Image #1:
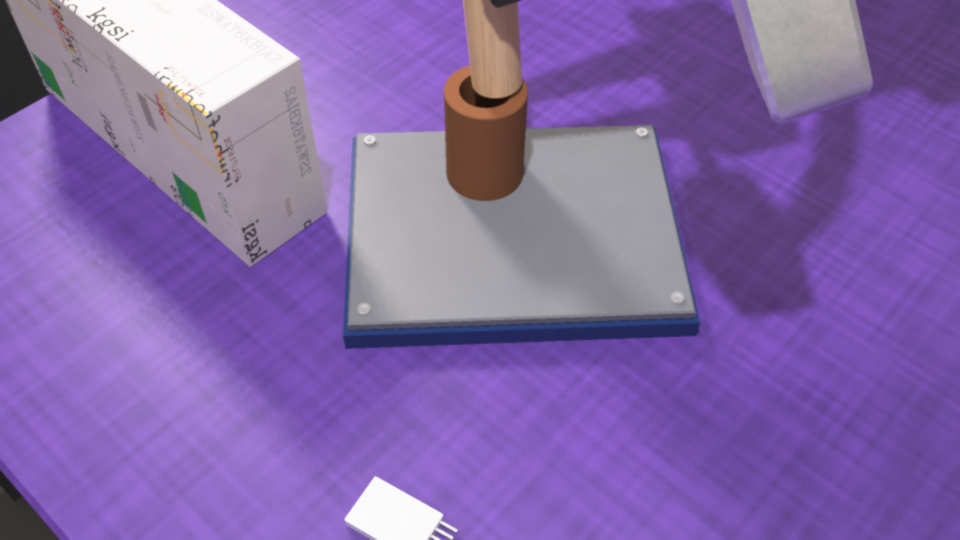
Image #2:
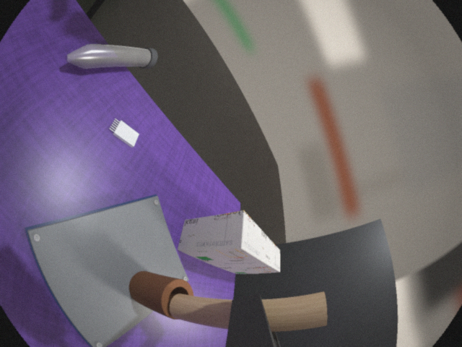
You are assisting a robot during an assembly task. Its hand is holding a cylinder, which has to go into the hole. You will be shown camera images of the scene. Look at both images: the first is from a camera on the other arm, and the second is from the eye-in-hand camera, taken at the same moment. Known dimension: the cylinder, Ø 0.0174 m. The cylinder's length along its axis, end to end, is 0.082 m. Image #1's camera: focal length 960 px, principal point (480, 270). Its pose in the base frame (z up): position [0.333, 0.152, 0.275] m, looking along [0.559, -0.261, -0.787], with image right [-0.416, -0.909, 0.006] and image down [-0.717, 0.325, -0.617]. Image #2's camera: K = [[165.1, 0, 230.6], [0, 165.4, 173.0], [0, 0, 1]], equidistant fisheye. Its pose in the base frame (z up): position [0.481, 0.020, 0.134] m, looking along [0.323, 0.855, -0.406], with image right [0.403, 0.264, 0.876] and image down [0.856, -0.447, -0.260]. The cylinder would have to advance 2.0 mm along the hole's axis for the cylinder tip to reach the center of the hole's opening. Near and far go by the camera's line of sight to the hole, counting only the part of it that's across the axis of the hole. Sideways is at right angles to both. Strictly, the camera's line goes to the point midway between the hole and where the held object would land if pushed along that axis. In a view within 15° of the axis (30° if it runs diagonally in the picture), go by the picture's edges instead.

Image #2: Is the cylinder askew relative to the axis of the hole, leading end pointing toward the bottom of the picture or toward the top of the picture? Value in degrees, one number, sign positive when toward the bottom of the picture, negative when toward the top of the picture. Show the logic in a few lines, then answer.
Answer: Leading end at (179, 306)
50 mm back along its center line: (259, 315)
If it were straight, that would be at (256, 320)
The difference has a component of 5.4 px toward the top of the picture
At about 1.86 px/mm, that's 5.4 / 1.86 = 2.9 mm
Its rear end leans asin(2.9 / 50) = 3° that way, so its leading end points toward the bottom of the picture
=> 3

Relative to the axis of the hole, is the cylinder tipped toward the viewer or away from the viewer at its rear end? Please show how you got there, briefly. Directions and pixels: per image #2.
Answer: Leading end at (179, 306)
50 mm back along its center line: (259, 315)
If it were straight, that would be at (256, 320)
The difference has a component of 2.1 px away from the viewer
At about 0.69 px/mm, that's 2.1 / 0.69 = 3.0 mm
Its rear end leans asin(3.0 / 50) = 3° that way, so its leading end points toward the viewer
=> away

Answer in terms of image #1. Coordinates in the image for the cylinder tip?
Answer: (497, 81)

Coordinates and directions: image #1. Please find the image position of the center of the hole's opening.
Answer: (485, 89)

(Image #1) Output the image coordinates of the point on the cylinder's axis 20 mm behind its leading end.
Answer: (493, 33)

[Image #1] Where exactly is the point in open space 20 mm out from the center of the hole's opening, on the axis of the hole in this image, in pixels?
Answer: (486, 43)

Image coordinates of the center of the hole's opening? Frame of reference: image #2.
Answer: (179, 299)

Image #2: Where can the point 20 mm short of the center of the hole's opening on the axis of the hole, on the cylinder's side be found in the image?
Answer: (204, 305)

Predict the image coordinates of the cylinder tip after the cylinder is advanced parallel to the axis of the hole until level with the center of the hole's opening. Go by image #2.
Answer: (177, 305)

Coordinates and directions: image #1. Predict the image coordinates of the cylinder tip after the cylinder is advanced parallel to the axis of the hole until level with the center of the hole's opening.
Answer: (496, 85)
